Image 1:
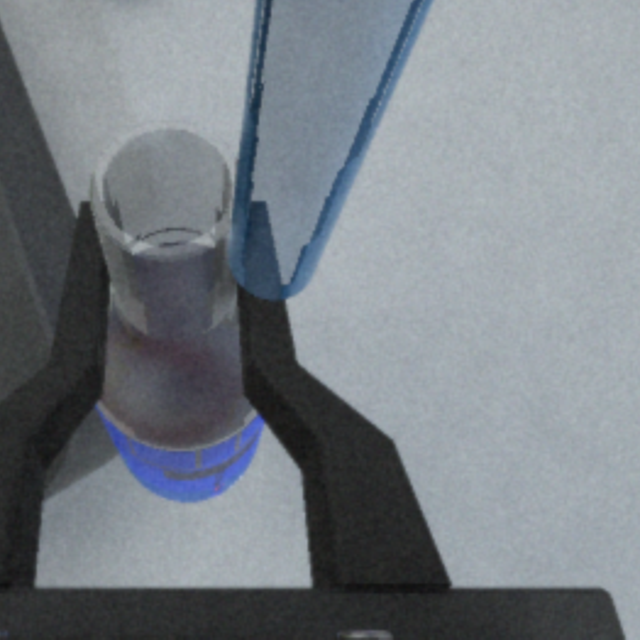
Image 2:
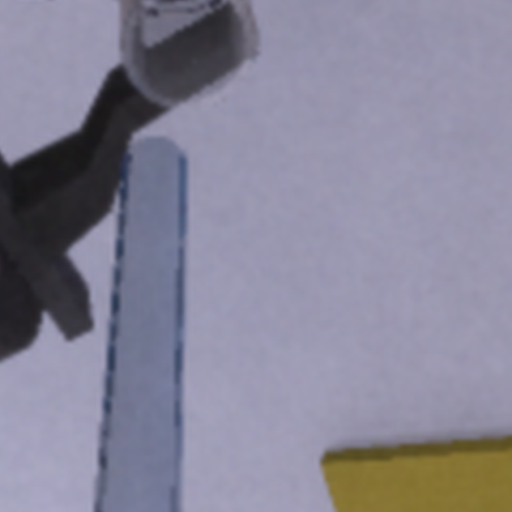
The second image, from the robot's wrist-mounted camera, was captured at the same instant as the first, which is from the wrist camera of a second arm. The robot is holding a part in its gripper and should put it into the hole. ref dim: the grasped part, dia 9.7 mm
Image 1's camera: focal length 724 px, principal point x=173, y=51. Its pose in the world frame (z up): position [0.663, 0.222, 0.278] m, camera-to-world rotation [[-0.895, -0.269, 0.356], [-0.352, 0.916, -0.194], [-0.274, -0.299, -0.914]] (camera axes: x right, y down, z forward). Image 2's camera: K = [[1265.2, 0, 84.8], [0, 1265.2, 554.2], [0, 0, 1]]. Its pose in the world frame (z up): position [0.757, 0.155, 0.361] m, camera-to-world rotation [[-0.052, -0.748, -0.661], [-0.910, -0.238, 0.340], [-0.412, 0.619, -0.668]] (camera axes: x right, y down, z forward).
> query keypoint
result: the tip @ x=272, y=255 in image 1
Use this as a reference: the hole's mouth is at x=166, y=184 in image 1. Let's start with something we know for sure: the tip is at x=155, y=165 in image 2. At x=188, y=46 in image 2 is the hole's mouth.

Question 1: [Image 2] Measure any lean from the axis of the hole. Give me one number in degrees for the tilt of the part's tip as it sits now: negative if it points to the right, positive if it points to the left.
-4°
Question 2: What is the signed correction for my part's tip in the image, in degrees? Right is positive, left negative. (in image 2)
-4°
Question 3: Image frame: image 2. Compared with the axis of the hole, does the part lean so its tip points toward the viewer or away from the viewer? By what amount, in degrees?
toward, 2 deg
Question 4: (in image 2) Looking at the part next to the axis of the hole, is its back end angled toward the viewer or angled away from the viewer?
away
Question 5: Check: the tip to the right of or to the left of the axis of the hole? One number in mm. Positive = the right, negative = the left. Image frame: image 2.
-6.4
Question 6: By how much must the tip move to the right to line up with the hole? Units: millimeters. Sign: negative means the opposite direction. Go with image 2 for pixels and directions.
6.4
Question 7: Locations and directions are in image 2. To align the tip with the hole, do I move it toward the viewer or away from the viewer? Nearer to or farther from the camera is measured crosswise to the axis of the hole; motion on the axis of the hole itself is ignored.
toward
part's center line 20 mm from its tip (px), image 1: x=292, y=178
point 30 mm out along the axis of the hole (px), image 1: x=153, y=29
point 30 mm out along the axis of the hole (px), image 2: x=201, y=153
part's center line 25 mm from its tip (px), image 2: x=150, y=267
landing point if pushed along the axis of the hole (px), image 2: x=154, y=149
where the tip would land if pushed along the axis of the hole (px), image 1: x=269, y=271
